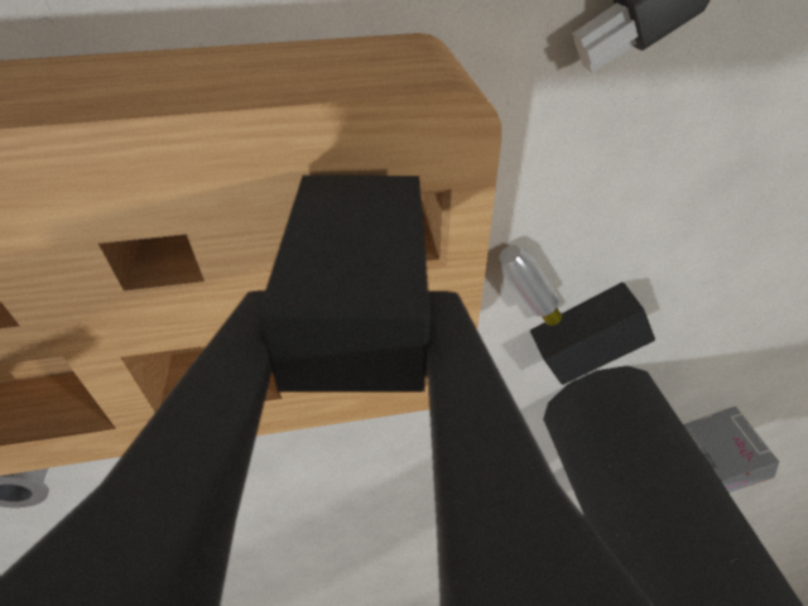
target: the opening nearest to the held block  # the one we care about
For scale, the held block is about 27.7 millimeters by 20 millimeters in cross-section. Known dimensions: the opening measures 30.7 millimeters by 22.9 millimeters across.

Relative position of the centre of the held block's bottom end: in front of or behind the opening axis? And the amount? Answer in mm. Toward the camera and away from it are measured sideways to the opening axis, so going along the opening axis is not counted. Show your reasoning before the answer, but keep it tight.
Tip at [362, 210], opening at [388, 237]
Gap along the axis ≈ 4.9 mm
Pushed straight in, it lands at [360, 200]
Its miss has a component of 42.0 px toward the viewer
Scale that way ≈ 3.15 px/mm
Offset = 42.0 / 3.15 = 13.3 mm
Answer: 13.3 mm in front
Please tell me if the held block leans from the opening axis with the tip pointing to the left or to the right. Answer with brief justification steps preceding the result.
Tip at [362, 210]
50 mm back along its center line: [348, 355]
If it were straight, that would be at [393, 361]
The difference has a component of 41.5 px to the left
At about 5.69 px/mm, that's 41.5 / 5.69 = 7.3 mm
Its tail end leans asin(7.3 / 50) = 8° that way, so its tip points to the right
Answer: Right
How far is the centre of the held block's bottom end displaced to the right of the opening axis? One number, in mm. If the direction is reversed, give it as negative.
-5.1
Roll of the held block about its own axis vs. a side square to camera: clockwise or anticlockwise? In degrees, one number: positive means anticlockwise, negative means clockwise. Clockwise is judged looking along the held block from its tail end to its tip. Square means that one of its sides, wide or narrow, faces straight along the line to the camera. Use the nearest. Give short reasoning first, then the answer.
Across its tip, its midline runs from [310, 210] to [414, 210]
Square to the camera, that would run from [310, 204] to [414, 216]
So it's rolled about 7° anticlockwise
Answer: 7
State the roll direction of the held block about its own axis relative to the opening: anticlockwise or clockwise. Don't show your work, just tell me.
Clockwise
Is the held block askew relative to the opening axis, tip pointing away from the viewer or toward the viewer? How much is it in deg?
4° away
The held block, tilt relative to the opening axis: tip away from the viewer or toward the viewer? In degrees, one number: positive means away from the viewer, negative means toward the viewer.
4
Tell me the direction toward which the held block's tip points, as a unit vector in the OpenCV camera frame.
[-0.01, -0.65, 0.76]
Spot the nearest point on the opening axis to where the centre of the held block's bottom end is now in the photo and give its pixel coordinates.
[391, 247]
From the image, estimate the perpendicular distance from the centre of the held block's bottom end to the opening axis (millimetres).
14.3
